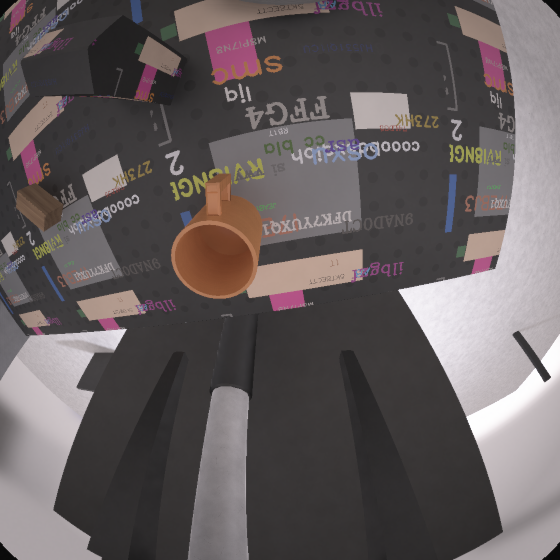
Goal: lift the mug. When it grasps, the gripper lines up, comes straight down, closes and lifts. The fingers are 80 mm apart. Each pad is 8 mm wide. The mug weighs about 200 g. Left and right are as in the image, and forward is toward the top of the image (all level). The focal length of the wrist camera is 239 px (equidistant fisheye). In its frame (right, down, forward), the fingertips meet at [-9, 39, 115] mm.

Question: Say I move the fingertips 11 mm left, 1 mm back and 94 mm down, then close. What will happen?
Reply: The fingers miss it, and close on air.

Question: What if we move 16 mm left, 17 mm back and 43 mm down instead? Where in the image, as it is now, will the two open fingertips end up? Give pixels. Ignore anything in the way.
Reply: [188, 322] and [301, 321]

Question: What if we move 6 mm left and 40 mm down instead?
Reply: [194, 307] and [318, 305]

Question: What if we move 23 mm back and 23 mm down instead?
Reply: [204, 350] and [327, 349]

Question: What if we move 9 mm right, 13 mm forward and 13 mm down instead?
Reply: [202, 322] and [356, 319]
